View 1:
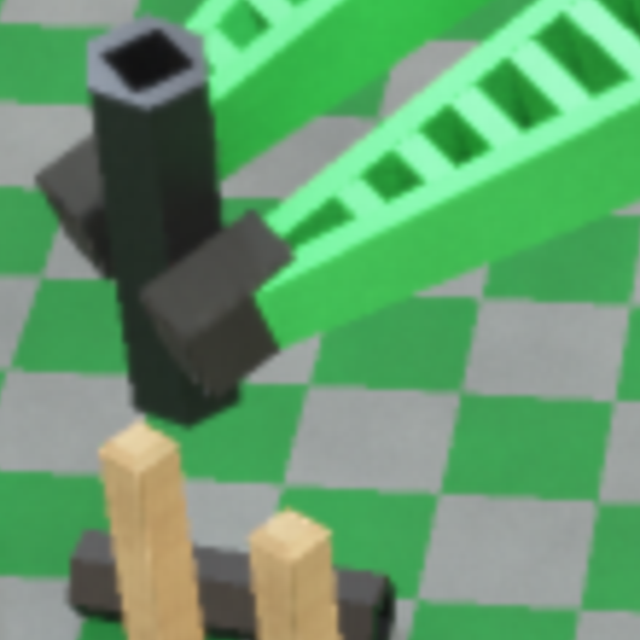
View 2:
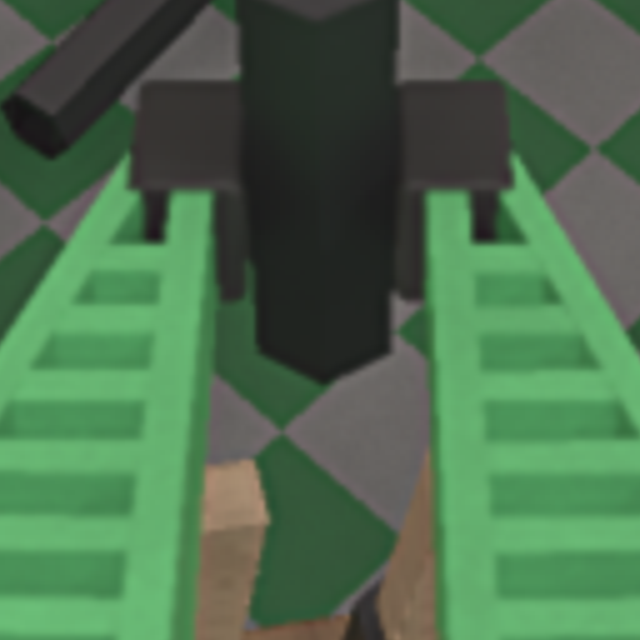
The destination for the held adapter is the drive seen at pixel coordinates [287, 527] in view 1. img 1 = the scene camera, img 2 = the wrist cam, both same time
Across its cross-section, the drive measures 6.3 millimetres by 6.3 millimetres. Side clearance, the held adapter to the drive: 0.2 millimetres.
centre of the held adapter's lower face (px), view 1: [186, 385]
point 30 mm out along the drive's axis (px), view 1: [263, 299]
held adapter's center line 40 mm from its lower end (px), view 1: [151, 91]
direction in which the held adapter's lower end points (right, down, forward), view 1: [0.01, 0.59, 0.80]
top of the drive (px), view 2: [227, 489]
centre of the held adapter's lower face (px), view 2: [324, 324]
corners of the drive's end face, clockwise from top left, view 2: [192, 467], [250, 459], [262, 511], [203, 520]
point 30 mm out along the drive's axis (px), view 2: [259, 311]
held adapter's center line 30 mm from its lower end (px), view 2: [320, 85]
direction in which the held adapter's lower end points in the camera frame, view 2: [0.00, 0.64, 0.77]
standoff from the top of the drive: 18.2 mm
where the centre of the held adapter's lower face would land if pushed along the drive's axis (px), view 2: [300, 429]
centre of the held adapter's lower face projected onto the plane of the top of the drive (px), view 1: [203, 520]
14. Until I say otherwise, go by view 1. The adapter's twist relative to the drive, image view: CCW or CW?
CW
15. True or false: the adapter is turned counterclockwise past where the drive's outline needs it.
False
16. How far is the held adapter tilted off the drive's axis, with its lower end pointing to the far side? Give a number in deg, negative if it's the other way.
8
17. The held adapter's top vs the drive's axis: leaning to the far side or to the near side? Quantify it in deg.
near side, 8 degrees
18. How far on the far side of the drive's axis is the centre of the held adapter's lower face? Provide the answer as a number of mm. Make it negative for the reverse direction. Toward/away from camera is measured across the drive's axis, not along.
2.7
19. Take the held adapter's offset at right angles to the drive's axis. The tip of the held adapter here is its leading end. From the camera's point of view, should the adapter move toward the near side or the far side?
Toward the near side.
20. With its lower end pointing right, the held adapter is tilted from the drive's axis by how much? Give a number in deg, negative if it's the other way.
0
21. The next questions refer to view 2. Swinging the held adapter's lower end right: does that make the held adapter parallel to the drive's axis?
no
